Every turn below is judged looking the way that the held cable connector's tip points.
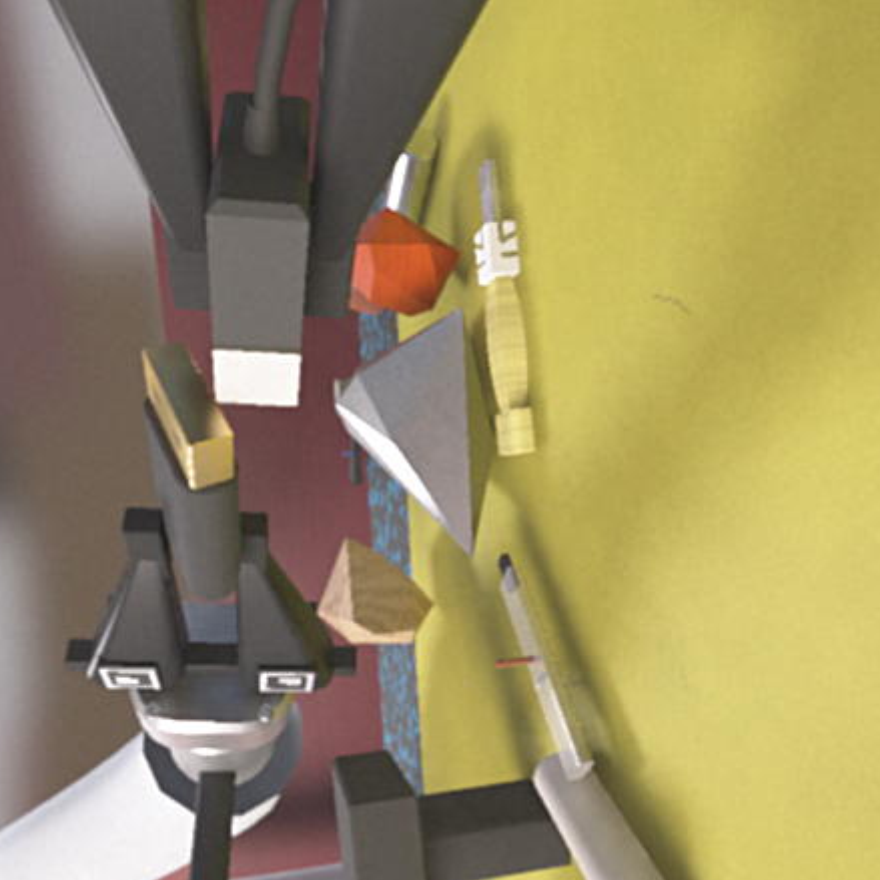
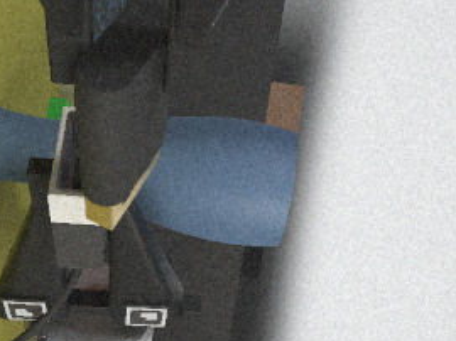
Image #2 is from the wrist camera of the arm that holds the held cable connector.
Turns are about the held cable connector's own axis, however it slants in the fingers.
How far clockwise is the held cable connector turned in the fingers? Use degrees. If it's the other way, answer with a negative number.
25.1
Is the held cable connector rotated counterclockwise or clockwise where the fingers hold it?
Clockwise
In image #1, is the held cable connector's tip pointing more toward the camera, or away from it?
Toward
